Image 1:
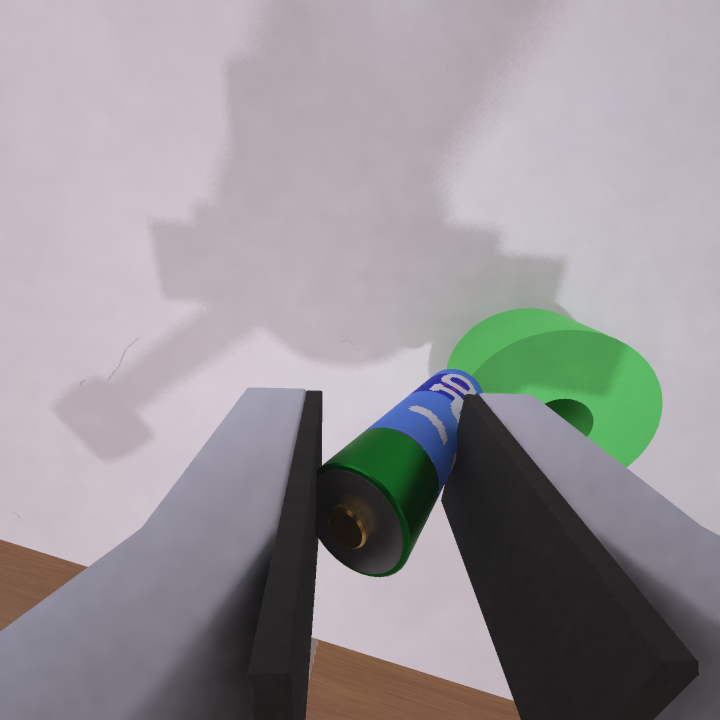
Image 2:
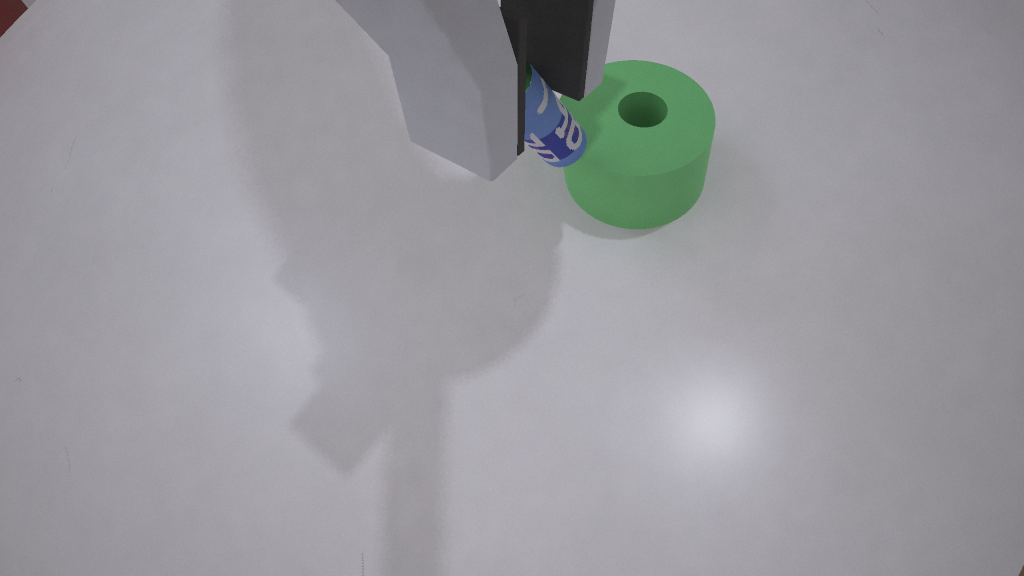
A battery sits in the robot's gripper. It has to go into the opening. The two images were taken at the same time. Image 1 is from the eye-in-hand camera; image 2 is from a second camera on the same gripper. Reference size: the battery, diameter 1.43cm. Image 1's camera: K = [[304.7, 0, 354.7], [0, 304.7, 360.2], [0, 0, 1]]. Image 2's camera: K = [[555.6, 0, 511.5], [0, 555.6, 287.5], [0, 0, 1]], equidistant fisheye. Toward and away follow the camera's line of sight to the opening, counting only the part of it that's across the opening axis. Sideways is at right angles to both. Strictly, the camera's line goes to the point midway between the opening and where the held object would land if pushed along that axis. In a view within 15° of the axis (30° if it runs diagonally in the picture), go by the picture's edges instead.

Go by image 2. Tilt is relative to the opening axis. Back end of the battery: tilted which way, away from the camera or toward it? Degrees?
Toward the camera, 16°

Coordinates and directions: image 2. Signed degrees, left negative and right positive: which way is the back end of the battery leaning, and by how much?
-15°

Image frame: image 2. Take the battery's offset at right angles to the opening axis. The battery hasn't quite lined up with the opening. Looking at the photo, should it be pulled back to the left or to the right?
It should be pulled back to the right.

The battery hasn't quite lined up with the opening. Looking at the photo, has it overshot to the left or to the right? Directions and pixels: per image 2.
It has overshot to the left.

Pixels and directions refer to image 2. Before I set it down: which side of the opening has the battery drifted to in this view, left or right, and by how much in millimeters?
Left, 24.5 millimeters

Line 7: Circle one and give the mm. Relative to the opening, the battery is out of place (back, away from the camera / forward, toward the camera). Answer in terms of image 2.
Forward, toward the camera, 22.0 mm

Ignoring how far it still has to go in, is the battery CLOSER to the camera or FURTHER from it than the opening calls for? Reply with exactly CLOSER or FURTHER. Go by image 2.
CLOSER
